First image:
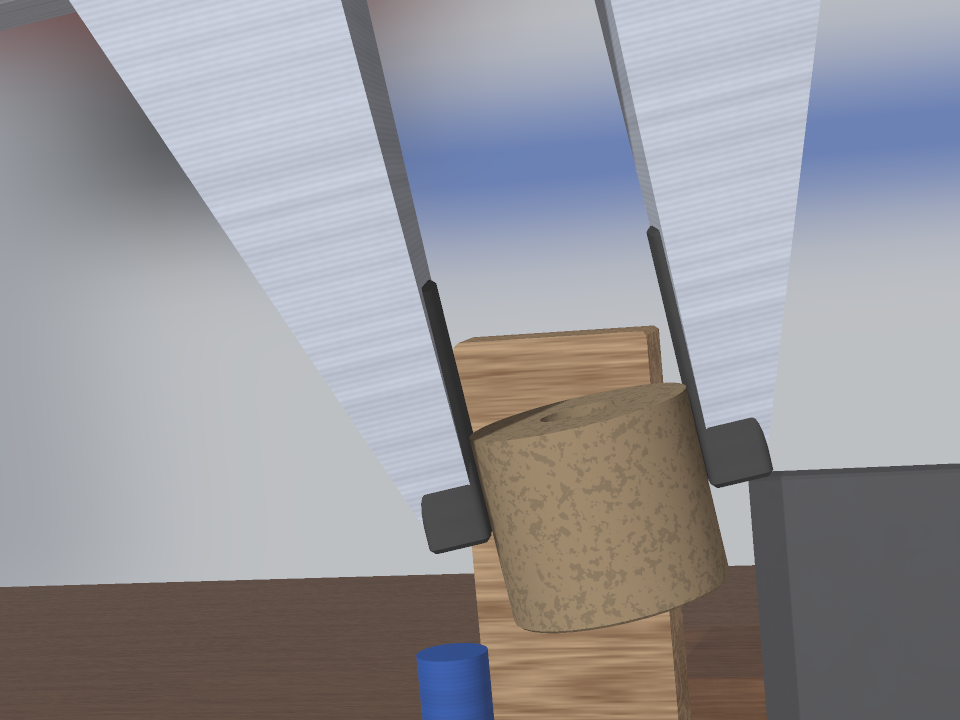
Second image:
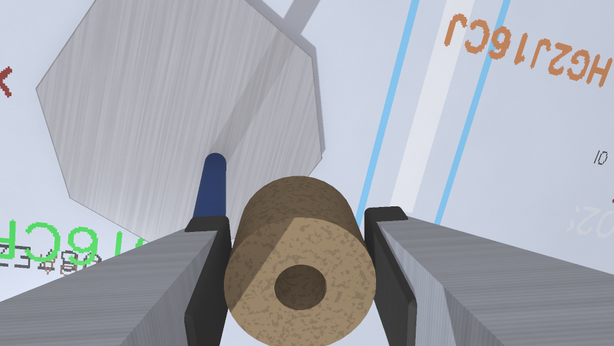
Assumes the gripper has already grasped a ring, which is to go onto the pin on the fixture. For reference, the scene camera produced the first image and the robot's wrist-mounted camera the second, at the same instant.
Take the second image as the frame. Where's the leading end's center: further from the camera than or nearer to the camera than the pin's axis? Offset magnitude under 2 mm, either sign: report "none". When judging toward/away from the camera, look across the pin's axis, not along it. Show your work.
The second image: leading end at [297, 230], pin at [206, 241]
The first image: leading end at [622, 597], pin at [452, 652]
Let g be the gap along the axis, d the offset away from the second image's camera, and s the offset to the right in the second image
s ≈ 18.2 mm
In the second image it looks -3.4 mm out along the axis: 0.43 g + 0.87 d - 0.23 s = -3.4
In the first image it looks 3.9 mm out along the axis: 0.97 g - 0.24 d - 0.01 s = 3.9
Solving: g = 3.9 mm, d = -1.0 mm
Final answer: none
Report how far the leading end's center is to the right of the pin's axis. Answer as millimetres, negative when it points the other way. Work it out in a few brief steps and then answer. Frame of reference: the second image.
Leading end at [297, 230], pin at [206, 241]
Gap along the axis ≈ 3.8 mm
Pushed straight on, it lands at [294, 222]
Its miss has a component of 89.6 px to the right
Scale that way ≈ 4.91 px/mm
Offset = 89.6 / 4.91 = 18.2 mm
Final answer: 18.2
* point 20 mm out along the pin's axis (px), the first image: [434, 462]
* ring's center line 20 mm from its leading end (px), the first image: [577, 413]
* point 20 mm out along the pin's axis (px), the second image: [200, 298]
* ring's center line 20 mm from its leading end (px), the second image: [300, 287]
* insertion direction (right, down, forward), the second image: [-0.20, -0.28, 0.94]
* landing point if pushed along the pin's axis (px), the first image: [625, 633]
